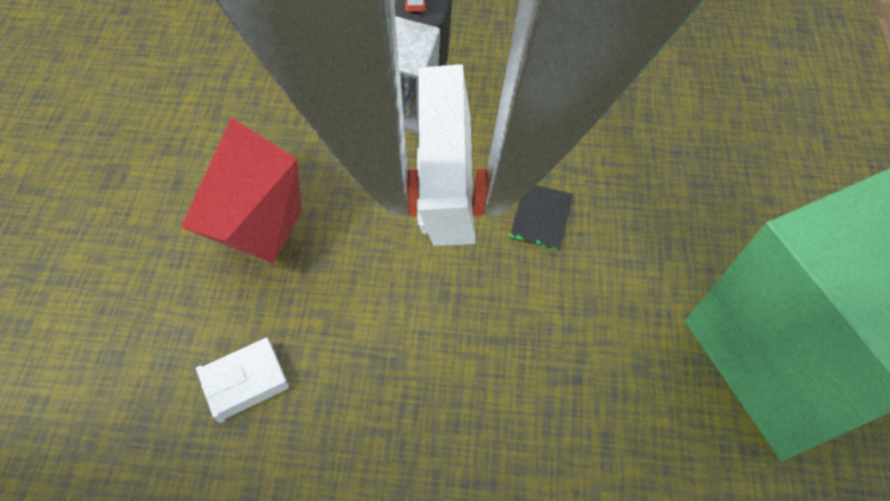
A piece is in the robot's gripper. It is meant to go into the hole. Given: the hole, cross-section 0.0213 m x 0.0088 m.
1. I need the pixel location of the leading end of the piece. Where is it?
[446, 93]
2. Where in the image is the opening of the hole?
[398, 101]
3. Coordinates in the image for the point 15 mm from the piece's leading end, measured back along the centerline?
[447, 158]
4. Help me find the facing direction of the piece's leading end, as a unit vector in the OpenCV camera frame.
[-0.02, -0.96, 0.29]
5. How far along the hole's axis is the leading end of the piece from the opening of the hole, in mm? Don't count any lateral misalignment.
2.8 mm
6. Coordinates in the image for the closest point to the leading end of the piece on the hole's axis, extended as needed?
[394, 110]
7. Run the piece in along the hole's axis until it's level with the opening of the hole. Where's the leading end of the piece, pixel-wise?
[450, 82]
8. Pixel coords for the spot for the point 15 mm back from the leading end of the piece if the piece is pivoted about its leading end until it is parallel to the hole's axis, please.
[426, 153]
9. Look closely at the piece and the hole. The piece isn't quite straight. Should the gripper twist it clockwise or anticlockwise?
clockwise
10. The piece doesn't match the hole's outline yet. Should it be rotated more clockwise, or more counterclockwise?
It should be rotated more clockwise.
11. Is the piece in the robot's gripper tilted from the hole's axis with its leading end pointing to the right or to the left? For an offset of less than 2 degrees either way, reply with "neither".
left
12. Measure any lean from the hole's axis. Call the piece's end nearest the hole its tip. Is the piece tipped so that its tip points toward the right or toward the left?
Its tip points toward the left.
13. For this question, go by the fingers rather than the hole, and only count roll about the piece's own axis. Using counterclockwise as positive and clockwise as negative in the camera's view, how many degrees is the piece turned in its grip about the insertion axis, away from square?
+7.5°
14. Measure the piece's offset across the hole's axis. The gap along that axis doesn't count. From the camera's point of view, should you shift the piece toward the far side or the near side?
The far side
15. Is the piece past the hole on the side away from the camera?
No
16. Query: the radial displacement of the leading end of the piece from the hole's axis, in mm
17.0
